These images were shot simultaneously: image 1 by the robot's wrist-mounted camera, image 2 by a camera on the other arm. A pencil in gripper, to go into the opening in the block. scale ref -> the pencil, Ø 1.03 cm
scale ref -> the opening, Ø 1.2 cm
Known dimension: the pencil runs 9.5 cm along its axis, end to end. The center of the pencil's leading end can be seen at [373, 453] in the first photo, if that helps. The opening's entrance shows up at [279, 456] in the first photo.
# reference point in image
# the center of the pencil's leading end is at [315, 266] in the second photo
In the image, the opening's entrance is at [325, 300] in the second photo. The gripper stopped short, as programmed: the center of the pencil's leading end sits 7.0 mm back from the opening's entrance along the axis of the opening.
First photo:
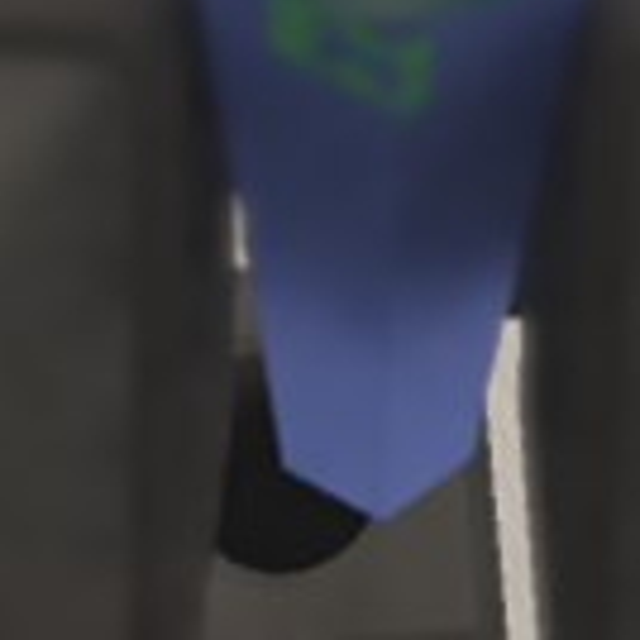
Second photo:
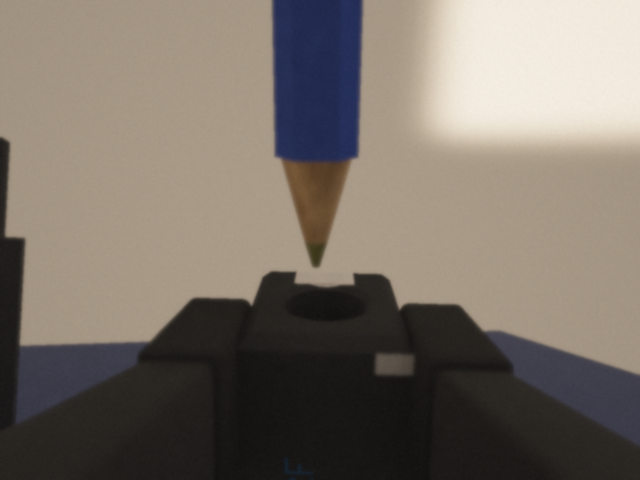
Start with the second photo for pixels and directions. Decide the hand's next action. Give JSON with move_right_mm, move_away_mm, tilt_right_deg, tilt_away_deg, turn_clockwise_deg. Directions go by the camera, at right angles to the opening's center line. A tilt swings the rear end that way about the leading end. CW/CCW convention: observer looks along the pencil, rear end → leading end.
{"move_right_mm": 1.4, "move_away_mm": 5.2, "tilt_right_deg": 1, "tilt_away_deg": 0, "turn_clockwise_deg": 0}
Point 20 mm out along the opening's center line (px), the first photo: [266, 383]
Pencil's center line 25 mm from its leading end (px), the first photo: [375, 359]
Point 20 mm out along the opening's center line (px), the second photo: [328, 162]
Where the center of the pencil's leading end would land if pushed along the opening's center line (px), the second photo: [315, 315]
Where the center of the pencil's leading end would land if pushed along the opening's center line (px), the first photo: [373, 476]
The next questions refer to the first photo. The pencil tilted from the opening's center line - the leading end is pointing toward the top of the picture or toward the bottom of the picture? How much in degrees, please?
0.6 degrees up
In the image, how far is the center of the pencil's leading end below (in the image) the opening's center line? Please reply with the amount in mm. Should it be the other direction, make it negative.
1.1
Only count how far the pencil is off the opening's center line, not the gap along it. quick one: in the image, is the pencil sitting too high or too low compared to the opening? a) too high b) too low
b
